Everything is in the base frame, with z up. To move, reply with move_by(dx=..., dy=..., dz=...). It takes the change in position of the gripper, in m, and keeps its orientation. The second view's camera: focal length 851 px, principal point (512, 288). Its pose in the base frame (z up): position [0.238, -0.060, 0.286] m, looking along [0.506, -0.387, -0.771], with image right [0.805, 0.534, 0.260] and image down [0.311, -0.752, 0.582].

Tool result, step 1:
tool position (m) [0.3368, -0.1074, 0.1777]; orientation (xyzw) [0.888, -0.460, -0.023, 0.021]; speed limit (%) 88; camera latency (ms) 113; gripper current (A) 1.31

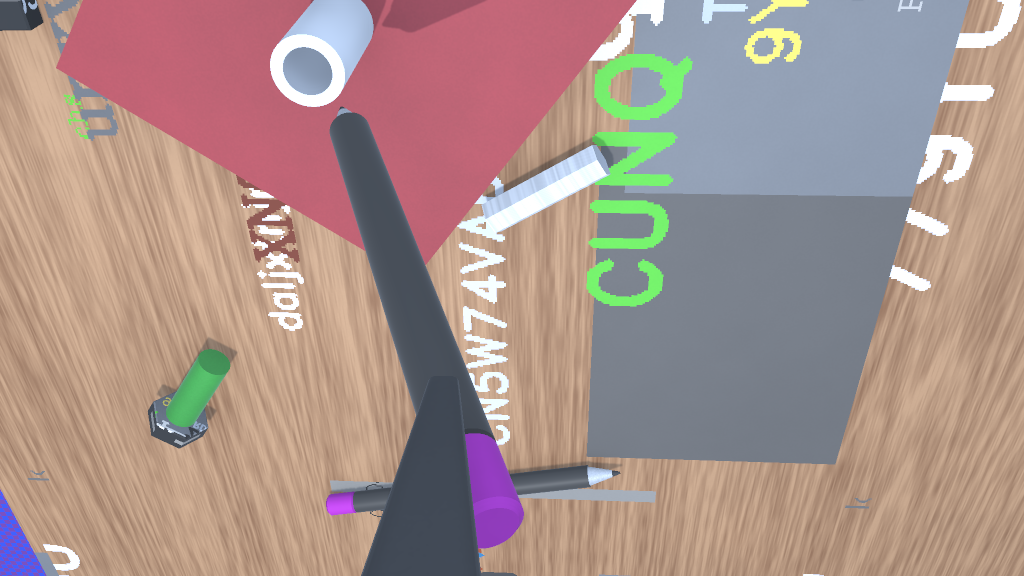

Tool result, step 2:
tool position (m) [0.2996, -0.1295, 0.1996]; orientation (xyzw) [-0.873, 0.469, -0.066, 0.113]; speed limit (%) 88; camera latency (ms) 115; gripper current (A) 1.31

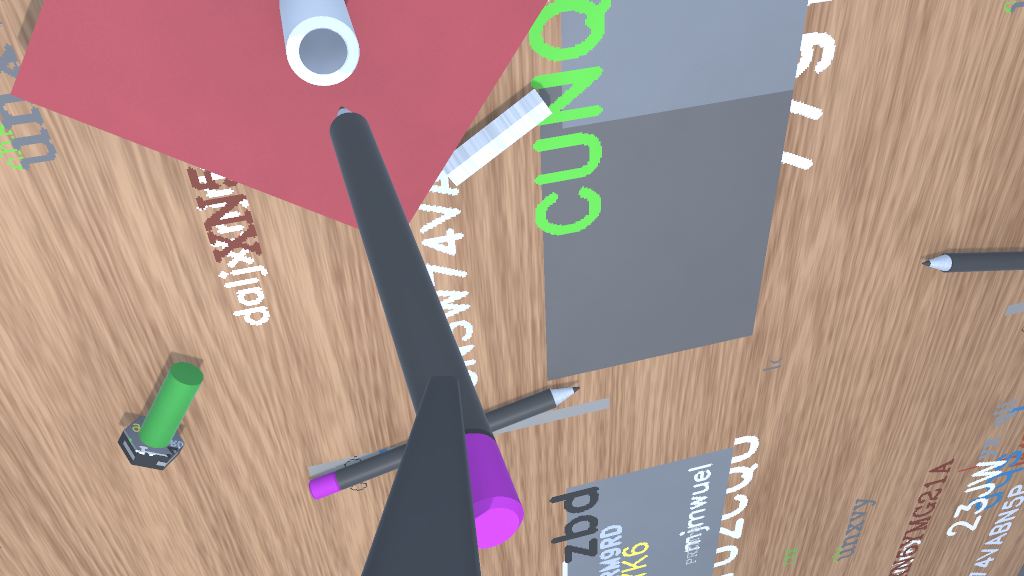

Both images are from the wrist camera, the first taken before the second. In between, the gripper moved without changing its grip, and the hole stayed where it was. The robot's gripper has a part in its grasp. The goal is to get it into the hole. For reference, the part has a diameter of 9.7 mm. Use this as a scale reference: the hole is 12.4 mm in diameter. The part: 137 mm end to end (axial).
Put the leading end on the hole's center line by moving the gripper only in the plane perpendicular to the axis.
move_by(dx=-0.0068, dy=0.0065, dz=0.0000)
